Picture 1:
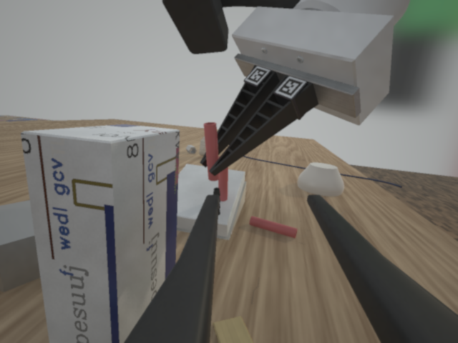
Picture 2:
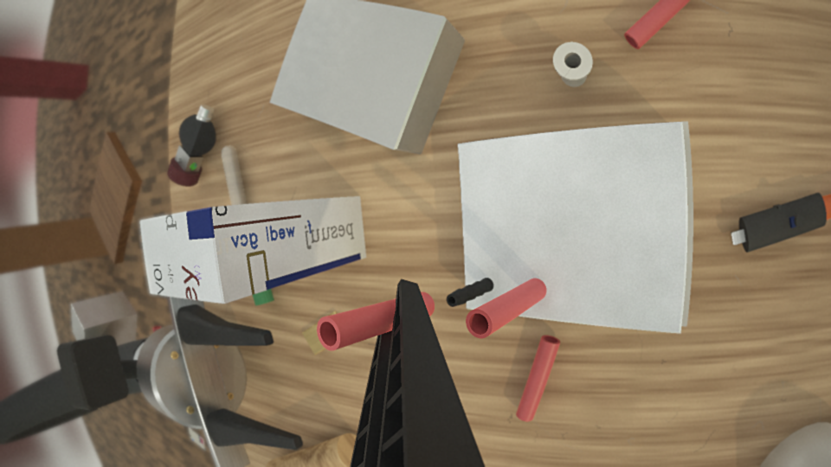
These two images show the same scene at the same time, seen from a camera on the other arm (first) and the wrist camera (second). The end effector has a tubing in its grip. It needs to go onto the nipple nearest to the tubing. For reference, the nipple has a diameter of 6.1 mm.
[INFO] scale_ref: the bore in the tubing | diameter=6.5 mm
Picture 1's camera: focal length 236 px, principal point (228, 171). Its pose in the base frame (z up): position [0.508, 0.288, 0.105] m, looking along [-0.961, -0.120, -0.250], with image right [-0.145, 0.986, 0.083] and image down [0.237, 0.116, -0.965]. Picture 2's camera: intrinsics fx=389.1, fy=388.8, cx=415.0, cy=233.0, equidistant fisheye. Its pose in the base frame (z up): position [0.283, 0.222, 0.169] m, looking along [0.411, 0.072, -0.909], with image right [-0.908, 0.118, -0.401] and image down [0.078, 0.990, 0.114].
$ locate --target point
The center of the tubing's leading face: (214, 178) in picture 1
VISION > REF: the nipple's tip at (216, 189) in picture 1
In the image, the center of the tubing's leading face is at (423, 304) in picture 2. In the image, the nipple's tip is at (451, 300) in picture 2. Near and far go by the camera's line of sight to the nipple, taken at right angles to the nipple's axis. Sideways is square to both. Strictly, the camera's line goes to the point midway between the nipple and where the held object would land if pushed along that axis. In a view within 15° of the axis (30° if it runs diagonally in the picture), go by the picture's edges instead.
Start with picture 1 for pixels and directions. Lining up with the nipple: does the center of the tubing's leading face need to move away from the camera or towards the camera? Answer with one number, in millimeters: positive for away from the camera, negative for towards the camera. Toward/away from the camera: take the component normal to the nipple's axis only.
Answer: 3
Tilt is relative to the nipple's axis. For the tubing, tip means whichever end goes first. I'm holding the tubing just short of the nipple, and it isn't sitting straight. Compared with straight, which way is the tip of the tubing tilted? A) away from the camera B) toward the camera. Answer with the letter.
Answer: B
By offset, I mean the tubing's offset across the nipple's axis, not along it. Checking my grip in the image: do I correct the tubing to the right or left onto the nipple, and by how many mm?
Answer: Right, 2 mm
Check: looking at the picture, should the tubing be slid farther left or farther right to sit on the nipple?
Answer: Farther right
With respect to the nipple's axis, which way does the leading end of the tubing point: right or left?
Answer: Right
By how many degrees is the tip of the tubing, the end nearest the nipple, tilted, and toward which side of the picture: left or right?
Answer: 3° to the right
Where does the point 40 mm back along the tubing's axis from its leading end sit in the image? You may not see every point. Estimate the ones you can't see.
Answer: (210, 127)
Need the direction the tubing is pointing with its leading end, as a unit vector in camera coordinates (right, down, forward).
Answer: [0.04, 0.91, 0.42]
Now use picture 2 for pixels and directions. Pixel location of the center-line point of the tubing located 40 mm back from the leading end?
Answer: (336, 331)
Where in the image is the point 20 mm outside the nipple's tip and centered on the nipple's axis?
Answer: (415, 315)
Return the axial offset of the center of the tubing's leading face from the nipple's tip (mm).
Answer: 12 mm
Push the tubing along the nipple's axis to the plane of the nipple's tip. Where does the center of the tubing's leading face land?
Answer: (444, 296)
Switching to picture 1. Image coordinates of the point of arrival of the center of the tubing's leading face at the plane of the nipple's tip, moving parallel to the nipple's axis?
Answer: (214, 191)
